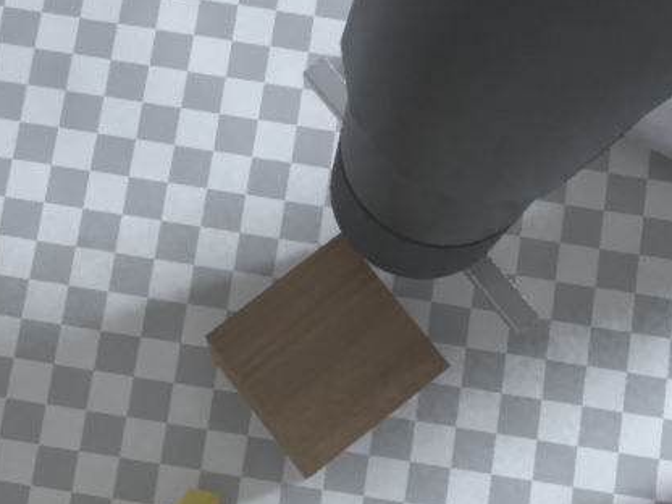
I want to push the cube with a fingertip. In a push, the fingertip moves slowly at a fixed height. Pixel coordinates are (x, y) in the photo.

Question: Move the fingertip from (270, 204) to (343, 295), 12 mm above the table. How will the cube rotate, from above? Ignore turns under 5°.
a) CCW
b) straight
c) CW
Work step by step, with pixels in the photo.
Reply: In the photo, it goes mostly down.
The center of mass is at (322, 362). Projected to the push's height, it's at (320, 368).
The push's line passes right of the center of mass.
Pushing down, right of the center of mass, turns it clockwise.
Answer: c
